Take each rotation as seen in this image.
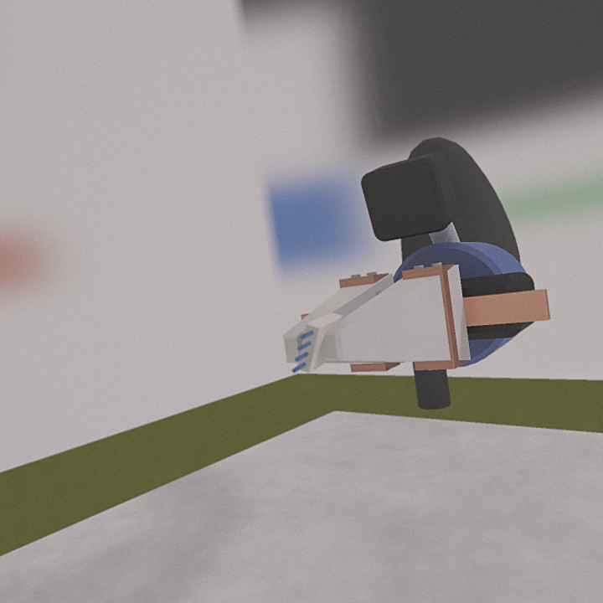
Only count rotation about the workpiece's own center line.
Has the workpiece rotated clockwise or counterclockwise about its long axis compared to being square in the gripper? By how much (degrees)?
Clockwise, 24°
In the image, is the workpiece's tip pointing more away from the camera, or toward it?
Toward
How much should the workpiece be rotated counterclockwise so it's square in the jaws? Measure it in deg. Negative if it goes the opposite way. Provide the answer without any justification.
24
